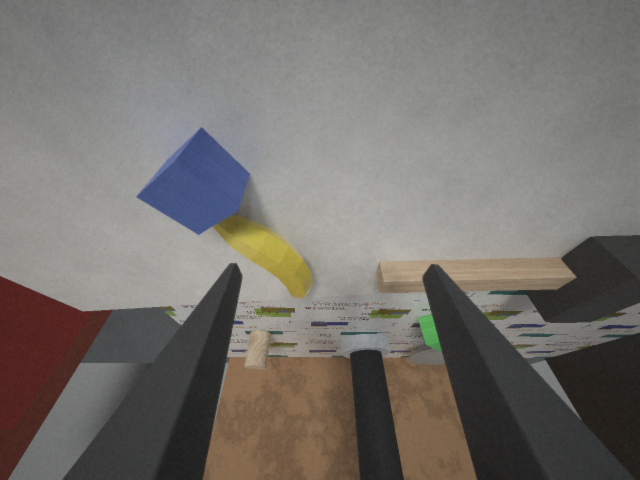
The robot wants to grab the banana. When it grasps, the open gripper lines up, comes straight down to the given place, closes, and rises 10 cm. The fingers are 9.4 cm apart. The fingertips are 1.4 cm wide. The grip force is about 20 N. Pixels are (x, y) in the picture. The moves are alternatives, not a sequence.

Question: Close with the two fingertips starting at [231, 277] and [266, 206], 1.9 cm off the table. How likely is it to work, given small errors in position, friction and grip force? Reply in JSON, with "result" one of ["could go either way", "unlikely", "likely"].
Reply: {"result": "could go either way"}

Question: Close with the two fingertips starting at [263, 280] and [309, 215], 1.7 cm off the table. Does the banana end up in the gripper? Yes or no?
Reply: No

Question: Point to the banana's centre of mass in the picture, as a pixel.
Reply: [281, 264]
